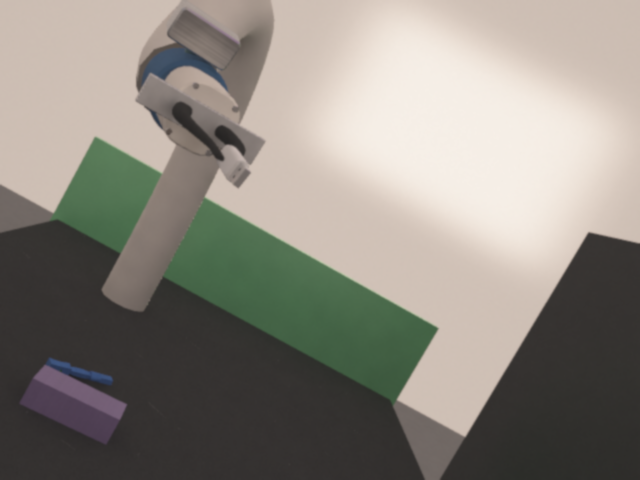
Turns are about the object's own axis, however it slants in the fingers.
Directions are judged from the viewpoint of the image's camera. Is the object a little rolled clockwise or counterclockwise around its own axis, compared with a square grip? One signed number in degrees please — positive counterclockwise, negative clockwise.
-7
